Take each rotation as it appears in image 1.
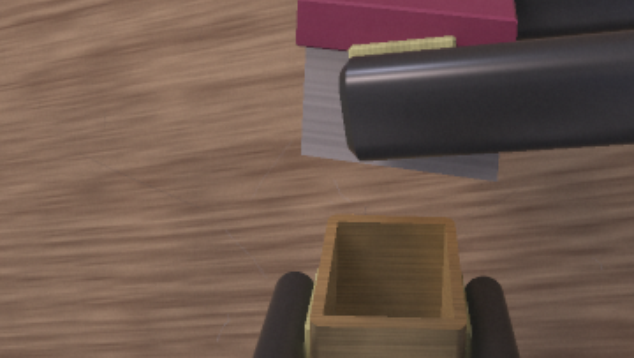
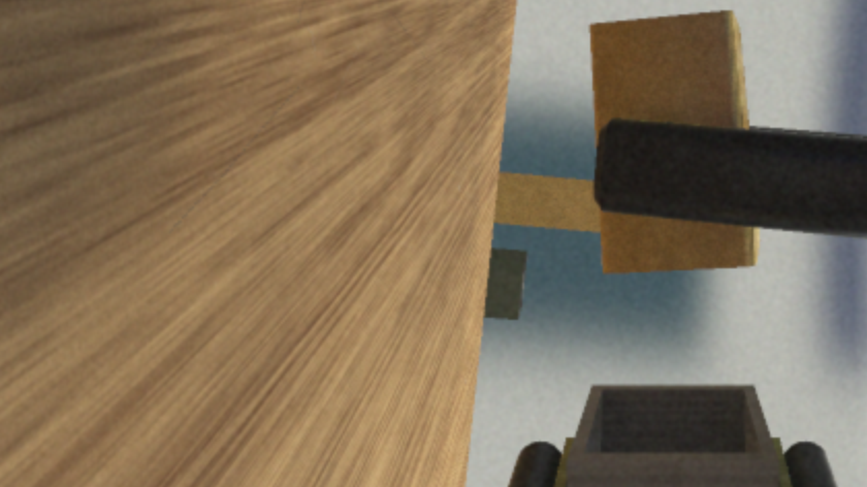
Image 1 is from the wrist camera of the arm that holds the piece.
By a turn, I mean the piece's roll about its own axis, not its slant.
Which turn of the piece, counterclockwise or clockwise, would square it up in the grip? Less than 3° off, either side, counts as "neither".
neither
